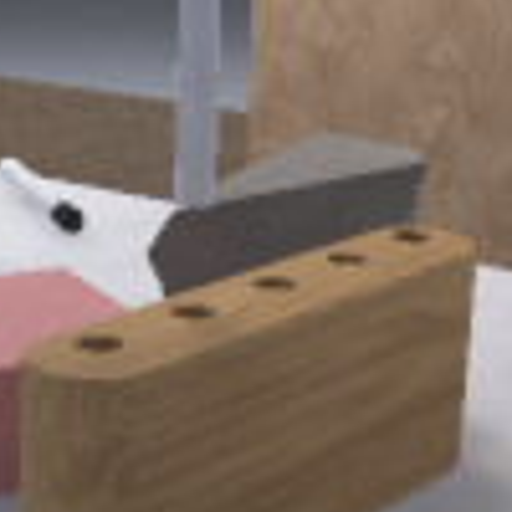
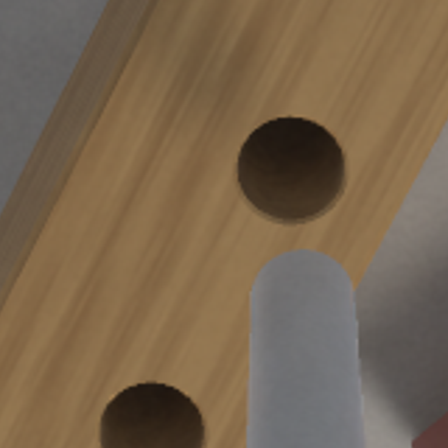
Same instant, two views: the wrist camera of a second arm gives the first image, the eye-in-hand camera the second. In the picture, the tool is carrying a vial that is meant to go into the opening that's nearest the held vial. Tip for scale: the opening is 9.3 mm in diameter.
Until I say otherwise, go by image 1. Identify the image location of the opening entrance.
(192, 311)
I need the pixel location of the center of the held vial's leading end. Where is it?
(194, 203)
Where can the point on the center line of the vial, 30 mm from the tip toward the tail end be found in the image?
(198, 54)
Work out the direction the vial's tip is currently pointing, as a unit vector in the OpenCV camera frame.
[-0.02, 0.95, 0.32]
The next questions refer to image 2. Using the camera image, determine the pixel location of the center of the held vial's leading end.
(302, 293)
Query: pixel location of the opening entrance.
(290, 169)
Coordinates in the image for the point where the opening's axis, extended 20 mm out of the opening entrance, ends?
(292, 250)
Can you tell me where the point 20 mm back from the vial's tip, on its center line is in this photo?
(304, 402)
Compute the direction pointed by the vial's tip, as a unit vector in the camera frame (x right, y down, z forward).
[-0.02, -0.24, 0.97]
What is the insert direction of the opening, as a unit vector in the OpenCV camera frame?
[-0.02, -0.22, 0.98]
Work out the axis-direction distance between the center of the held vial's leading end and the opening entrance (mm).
21.8 mm
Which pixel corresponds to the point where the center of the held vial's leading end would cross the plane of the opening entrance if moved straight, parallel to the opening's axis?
(299, 201)
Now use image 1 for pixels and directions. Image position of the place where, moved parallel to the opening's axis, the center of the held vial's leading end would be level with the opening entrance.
(192, 306)
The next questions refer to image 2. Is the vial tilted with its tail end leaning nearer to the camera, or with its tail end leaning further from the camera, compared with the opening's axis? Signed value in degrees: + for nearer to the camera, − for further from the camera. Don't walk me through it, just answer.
-1
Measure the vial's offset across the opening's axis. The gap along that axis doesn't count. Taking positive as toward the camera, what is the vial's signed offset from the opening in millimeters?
-2.9 mm
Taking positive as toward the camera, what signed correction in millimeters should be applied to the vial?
+2.9 mm
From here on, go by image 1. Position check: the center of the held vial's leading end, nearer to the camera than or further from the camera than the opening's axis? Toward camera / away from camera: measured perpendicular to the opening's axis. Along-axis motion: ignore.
Further
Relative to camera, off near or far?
Far
